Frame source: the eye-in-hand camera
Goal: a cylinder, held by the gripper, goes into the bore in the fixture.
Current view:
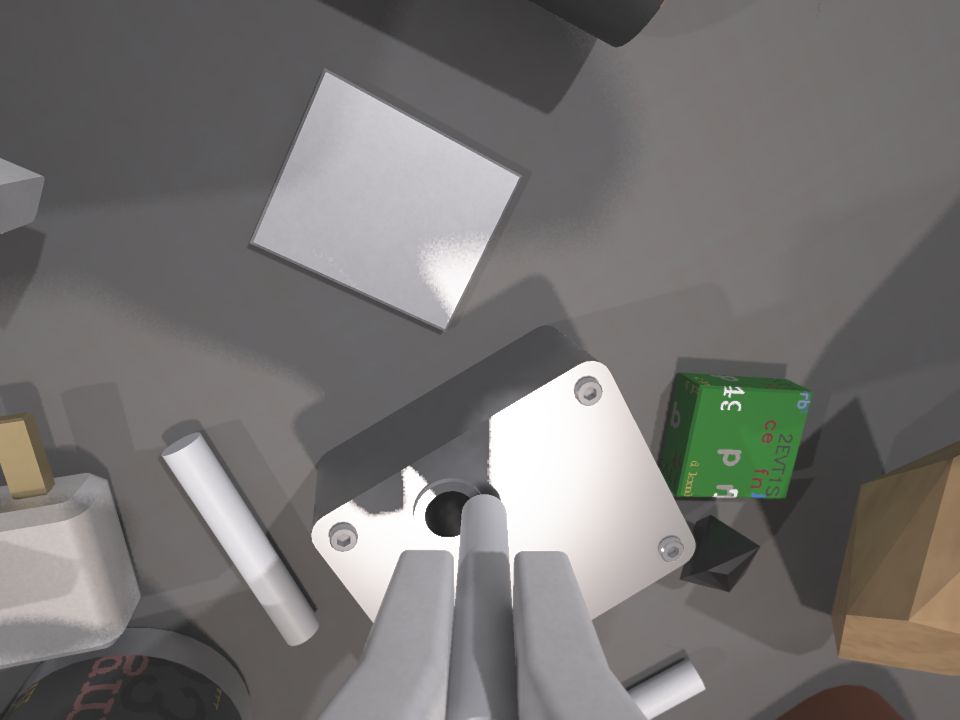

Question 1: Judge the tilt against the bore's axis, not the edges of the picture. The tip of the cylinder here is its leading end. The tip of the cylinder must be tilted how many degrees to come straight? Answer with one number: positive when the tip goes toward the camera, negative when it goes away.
+4°

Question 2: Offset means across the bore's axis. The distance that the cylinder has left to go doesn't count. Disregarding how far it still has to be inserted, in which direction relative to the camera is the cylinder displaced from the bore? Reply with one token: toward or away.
away

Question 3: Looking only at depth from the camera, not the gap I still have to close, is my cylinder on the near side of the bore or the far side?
It's on the far side.

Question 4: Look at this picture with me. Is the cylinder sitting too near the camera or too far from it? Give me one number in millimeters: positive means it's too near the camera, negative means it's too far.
-2.0 mm

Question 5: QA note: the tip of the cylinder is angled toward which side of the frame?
Right

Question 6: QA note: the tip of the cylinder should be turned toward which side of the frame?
Left

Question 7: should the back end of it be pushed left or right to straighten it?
right

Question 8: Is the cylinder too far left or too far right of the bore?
right

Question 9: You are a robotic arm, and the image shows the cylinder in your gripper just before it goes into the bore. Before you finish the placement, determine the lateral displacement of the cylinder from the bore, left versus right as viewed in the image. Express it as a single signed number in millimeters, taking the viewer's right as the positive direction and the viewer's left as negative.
+6.0 mm
